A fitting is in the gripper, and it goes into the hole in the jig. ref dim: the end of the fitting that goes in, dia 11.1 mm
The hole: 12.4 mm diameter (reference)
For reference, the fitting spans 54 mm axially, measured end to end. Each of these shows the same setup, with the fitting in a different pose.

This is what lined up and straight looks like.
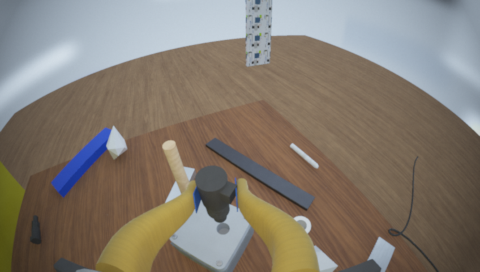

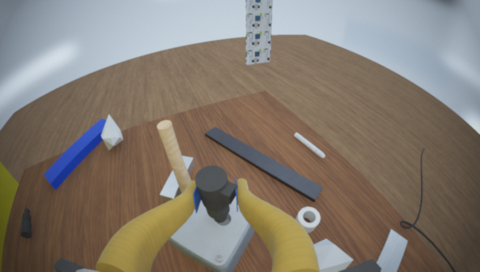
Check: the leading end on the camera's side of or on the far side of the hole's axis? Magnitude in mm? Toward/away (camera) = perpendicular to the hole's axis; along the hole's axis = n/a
Far side, 2 mm

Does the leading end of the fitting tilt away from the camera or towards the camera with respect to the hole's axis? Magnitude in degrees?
0 deg

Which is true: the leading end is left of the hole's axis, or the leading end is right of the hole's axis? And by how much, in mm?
Left, 2 mm

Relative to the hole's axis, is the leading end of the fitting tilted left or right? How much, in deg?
0 deg

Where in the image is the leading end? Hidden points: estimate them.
[220, 217]

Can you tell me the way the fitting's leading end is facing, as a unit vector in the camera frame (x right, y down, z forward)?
[0.01, 0.76, 0.65]

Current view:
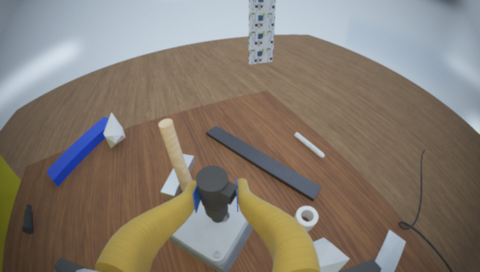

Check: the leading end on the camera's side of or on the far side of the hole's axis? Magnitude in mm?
Camera's side, 2 mm

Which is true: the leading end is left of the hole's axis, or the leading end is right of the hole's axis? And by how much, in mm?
Left, 4 mm

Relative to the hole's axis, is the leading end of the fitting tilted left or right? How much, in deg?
Left, 2 deg

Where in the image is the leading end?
[217, 217]

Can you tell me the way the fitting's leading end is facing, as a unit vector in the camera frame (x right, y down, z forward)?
[-0.03, 0.76, 0.65]

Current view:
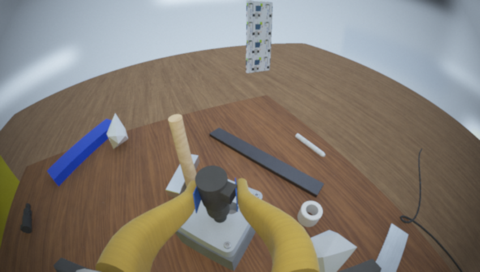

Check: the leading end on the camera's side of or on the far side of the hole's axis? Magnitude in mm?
Camera's side, 8 mm

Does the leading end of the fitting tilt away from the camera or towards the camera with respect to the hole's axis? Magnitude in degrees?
Away, 3 deg

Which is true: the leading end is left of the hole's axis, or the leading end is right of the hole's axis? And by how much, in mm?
Left, 10 mm

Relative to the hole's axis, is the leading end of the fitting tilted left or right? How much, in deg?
Right, 1 deg

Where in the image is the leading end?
[220, 217]

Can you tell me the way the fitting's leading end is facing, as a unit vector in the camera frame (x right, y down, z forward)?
[0.01, 0.76, 0.65]

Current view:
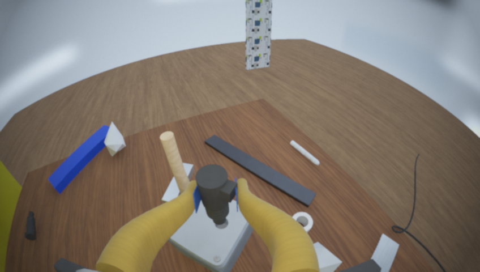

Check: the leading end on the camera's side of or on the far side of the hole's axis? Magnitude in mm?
Camera's side, 4 mm

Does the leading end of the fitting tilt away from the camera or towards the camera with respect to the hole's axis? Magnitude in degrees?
Towards, 2 deg

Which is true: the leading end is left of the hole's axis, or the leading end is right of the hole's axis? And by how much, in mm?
Left, 1 mm

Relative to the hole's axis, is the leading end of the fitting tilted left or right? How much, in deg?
Left, 1 deg

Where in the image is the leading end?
[219, 219]

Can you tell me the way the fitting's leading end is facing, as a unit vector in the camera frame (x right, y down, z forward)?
[0.01, 0.80, 0.60]

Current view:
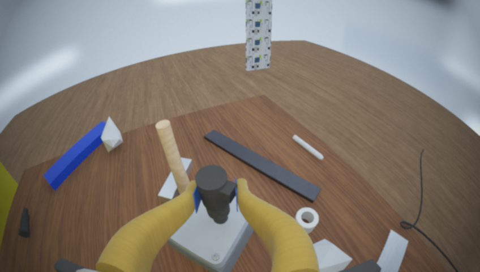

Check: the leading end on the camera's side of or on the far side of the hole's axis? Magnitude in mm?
Camera's side, 1 mm

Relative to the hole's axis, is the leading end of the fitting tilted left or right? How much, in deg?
0 deg

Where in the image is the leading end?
[220, 218]

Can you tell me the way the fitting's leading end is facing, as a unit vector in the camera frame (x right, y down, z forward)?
[0.02, 0.78, 0.62]

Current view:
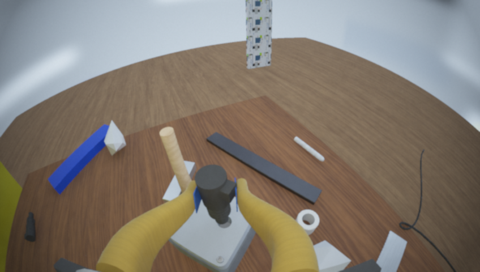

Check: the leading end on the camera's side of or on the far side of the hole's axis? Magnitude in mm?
Camera's side, 1 mm

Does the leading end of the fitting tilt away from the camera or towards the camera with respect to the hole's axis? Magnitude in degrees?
Towards, 2 deg

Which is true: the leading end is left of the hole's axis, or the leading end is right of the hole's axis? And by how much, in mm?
Left, 1 mm

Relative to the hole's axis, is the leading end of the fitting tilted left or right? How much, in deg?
Right, 1 deg

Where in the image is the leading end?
[221, 218]

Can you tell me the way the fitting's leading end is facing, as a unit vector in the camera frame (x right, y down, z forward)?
[0.05, 0.79, 0.61]

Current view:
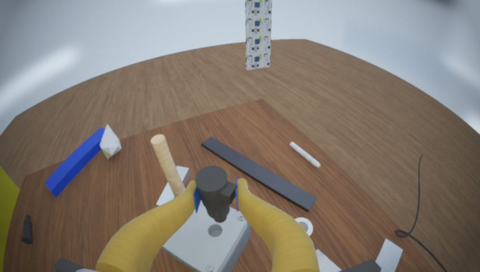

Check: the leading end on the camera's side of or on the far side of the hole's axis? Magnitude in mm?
Far side, 6 mm

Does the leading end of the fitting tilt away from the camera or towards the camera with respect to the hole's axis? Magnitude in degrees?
Away, 2 deg

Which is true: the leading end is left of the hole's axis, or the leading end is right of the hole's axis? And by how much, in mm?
Right, 7 mm

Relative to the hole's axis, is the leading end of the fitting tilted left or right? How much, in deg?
0 deg

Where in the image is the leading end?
[220, 217]

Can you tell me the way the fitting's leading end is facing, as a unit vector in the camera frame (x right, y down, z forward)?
[0.01, 0.76, 0.65]
